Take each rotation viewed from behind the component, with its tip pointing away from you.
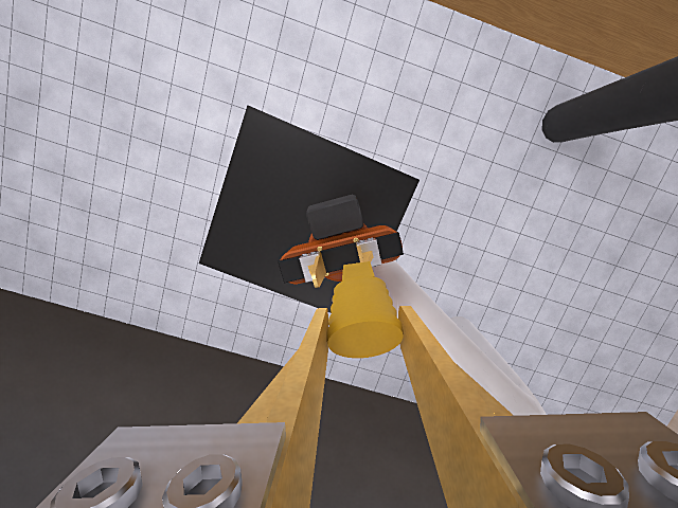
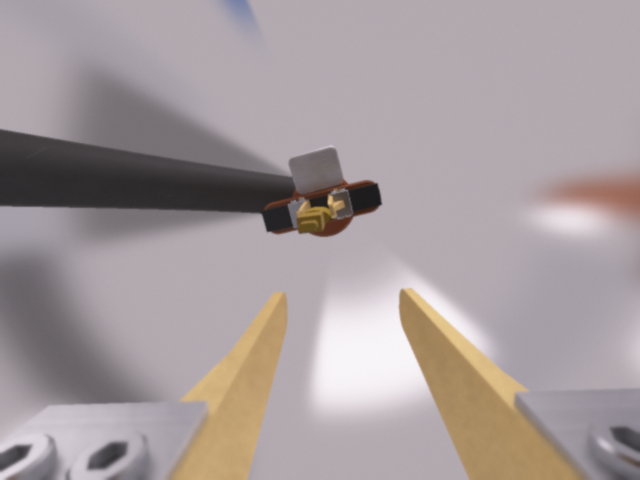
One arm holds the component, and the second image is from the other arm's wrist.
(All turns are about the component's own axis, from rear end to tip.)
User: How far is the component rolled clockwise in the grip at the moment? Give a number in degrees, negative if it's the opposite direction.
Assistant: -6

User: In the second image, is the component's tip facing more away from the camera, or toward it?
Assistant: Toward
